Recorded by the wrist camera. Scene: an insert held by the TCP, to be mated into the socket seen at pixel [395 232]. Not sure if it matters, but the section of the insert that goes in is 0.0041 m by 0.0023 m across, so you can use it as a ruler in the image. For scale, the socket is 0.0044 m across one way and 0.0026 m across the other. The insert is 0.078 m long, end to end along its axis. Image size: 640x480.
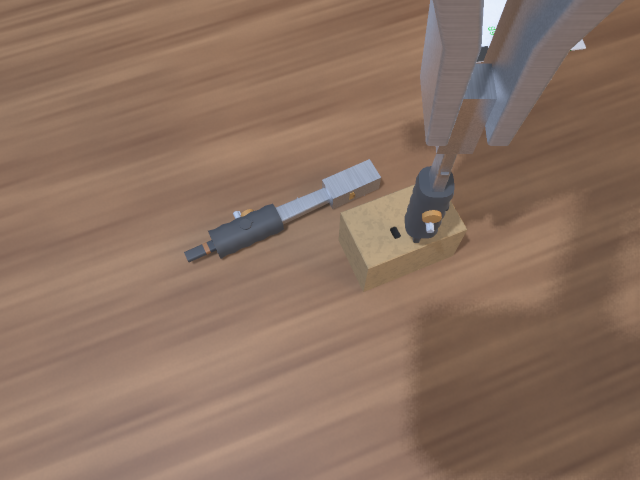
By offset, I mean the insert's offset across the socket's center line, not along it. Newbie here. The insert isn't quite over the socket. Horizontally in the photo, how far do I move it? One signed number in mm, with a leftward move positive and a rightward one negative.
+6.9 mm

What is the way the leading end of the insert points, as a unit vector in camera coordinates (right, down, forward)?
[0.00, 0.40, 0.92]

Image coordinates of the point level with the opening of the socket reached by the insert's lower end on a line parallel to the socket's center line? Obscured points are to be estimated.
[415, 239]

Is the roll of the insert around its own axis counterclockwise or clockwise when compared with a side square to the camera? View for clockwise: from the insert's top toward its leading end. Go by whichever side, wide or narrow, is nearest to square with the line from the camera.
Counterclockwise

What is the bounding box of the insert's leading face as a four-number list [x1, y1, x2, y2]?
[412, 232, 419, 243]

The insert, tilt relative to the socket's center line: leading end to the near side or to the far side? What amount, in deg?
0°

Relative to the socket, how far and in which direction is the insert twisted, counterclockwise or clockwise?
It's twisted 23° clockwise.

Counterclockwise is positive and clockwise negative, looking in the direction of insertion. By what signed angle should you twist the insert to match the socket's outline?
+23°

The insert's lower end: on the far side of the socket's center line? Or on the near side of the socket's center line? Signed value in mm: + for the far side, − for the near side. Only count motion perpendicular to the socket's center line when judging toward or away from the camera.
-0.3

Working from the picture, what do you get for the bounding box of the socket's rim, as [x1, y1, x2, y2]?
[388, 225, 401, 239]

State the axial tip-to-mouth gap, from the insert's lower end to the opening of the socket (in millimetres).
1.6 mm

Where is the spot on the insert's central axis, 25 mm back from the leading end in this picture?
[429, 201]

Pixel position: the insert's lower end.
[415, 237]
